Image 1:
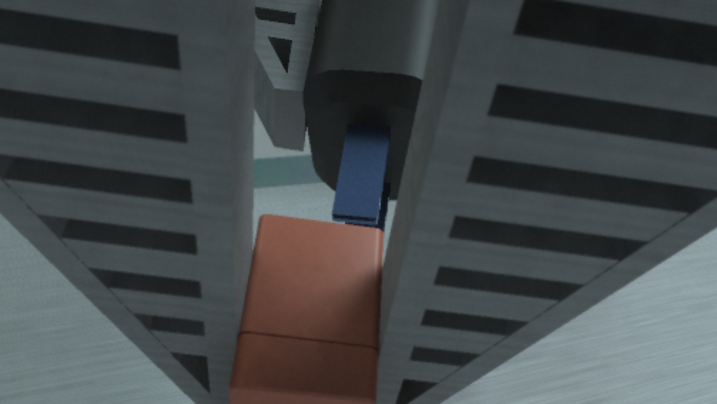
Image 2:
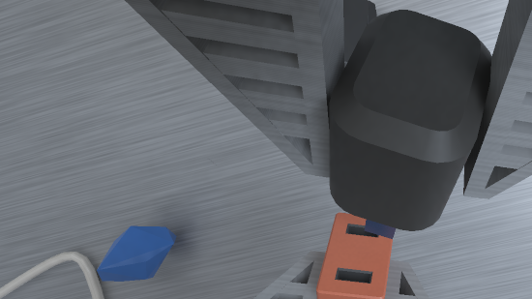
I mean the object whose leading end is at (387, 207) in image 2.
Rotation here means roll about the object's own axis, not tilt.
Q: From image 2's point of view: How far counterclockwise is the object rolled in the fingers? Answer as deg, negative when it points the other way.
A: -9.2
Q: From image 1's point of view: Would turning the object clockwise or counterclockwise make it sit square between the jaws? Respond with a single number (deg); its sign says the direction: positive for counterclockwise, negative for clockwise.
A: -9.2
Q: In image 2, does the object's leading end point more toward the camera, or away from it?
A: Away
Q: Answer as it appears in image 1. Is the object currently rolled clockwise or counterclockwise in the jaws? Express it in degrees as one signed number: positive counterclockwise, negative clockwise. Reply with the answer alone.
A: +9.2
